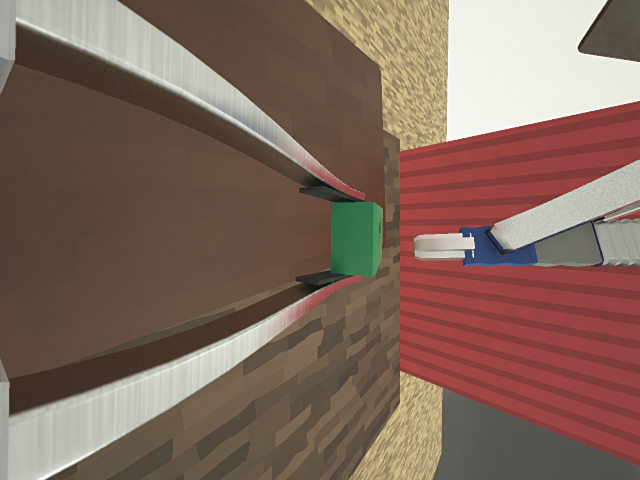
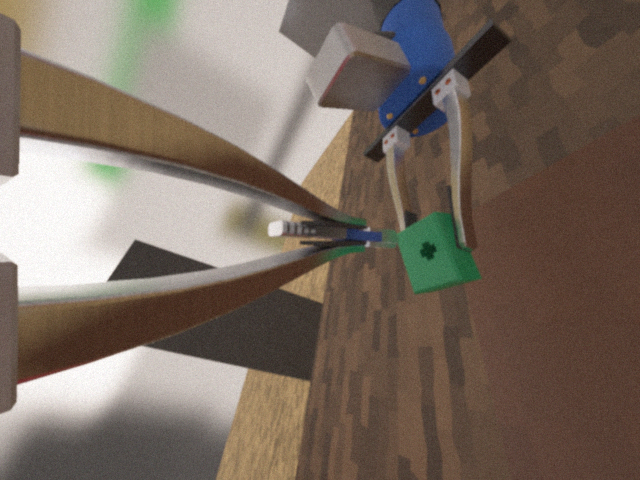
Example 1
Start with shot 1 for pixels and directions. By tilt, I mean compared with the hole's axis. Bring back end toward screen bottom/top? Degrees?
Toward screen bottom, 3.5°

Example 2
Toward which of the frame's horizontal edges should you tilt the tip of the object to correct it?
Toward the top edge

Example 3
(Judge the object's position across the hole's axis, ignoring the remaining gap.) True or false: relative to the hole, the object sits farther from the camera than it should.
False

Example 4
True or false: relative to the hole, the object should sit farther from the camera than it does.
True

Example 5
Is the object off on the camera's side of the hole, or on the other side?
the camera's side

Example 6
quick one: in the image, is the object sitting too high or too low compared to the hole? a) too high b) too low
b
